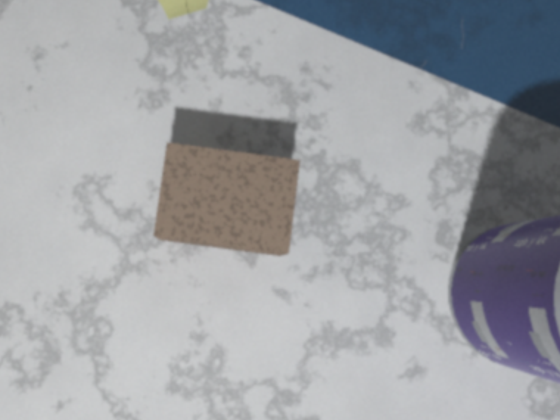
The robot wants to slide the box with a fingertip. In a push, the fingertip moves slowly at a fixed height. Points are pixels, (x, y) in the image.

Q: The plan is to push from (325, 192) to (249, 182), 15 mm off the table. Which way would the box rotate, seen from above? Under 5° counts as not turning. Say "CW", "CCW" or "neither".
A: CCW
